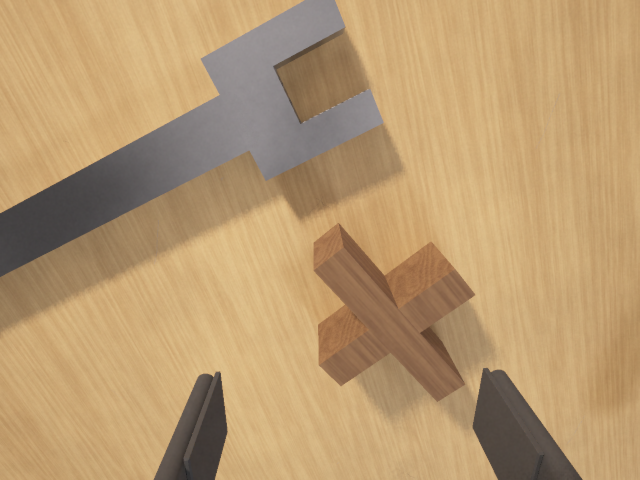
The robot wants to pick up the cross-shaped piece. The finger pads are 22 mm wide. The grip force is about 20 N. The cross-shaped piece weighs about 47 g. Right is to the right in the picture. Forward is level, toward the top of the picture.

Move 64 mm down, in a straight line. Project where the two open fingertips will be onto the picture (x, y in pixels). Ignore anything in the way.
(256, 295) and (418, 293)

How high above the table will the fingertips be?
22 mm

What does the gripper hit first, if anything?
The cross-shaped piece
